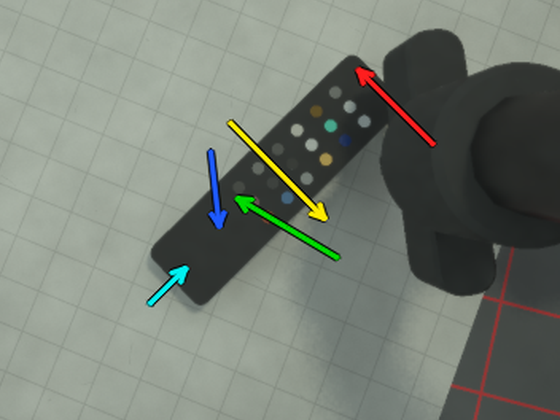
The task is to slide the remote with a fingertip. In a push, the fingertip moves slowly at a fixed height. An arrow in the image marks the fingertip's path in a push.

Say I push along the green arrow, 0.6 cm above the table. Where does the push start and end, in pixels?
From (337, 257) to (238, 198)

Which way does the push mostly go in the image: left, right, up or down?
left

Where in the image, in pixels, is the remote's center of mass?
(275, 178)

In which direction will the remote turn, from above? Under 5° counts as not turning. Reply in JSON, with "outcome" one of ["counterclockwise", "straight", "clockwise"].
{"outcome": "clockwise"}
